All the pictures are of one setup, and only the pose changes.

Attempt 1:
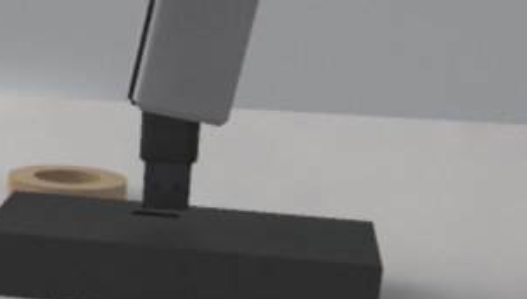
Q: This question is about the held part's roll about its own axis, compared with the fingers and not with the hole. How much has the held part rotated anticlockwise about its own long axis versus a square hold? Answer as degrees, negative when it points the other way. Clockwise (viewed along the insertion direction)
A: -8

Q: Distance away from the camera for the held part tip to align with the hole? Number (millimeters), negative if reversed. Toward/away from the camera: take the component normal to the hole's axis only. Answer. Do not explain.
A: +11.6

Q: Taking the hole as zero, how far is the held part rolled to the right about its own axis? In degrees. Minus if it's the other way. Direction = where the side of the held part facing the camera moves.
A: +4

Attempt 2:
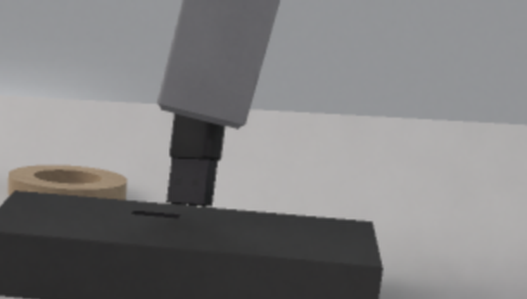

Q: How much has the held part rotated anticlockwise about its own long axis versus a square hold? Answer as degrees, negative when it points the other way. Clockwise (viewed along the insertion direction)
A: -30

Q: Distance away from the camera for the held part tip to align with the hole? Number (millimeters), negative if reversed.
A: +0.5

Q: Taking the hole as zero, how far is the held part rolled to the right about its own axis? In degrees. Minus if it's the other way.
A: -30

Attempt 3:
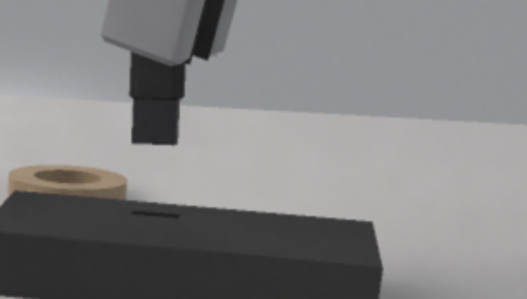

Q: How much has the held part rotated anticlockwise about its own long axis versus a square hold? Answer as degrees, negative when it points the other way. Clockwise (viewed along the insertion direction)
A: +15

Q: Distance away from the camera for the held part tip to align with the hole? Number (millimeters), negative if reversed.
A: -8.4

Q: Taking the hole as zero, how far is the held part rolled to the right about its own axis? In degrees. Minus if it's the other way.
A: -8

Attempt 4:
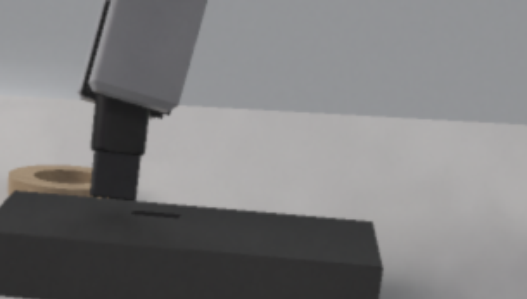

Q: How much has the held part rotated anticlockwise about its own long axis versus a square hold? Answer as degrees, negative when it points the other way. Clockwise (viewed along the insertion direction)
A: +5

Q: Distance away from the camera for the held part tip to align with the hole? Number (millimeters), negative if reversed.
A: -1.1

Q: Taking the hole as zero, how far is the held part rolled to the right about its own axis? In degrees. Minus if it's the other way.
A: +21

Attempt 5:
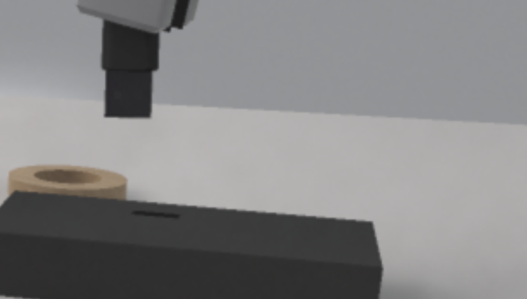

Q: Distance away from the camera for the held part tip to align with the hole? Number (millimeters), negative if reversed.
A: +1.6

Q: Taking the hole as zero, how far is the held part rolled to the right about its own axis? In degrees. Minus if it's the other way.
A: 0

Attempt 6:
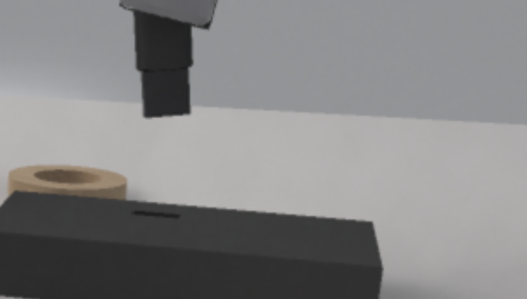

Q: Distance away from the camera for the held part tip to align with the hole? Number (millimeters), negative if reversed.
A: -1.7

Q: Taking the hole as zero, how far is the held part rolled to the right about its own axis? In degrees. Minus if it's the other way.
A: +15

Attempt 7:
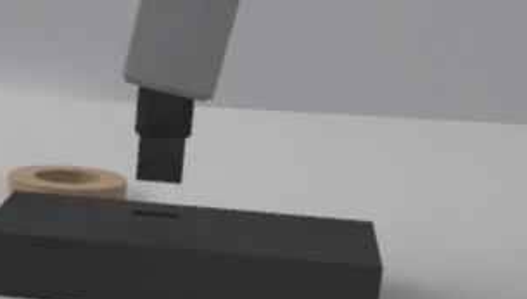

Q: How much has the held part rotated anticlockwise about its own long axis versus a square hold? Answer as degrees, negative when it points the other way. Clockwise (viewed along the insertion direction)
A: 0

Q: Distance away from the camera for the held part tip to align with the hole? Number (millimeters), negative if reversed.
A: 0.0

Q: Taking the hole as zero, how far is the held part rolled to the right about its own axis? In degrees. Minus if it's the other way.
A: 0

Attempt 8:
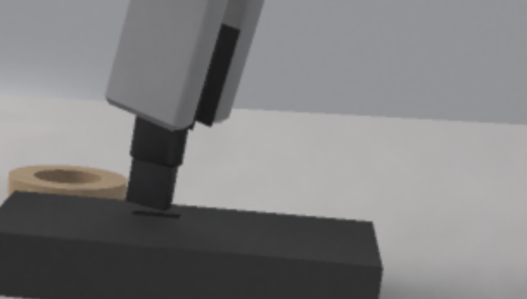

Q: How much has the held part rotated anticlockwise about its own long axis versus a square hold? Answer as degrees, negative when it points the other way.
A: +8

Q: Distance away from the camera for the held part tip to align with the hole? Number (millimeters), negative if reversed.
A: -3.6

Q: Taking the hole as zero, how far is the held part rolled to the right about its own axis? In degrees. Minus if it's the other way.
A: -19
